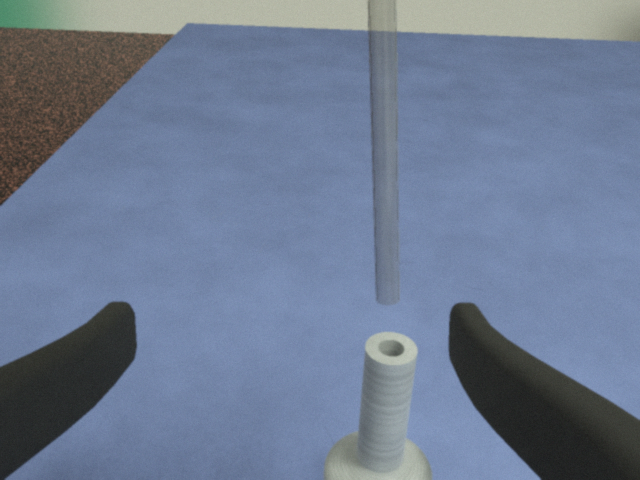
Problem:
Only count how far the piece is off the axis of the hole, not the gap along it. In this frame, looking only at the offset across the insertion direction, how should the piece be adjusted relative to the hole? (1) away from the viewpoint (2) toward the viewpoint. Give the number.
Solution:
1
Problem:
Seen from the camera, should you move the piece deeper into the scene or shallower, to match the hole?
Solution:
Deeper
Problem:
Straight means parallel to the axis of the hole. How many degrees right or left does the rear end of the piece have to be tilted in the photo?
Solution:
6° right.
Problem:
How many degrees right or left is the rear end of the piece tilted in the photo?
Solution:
6° left.
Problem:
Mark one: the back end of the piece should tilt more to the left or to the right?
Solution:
right
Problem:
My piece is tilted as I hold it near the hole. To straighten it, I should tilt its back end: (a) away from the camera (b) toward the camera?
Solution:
b
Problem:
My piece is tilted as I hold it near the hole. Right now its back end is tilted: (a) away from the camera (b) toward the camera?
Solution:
a
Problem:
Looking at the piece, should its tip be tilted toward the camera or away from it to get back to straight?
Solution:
away
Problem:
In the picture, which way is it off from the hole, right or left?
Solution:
left
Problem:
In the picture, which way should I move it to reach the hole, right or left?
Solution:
right
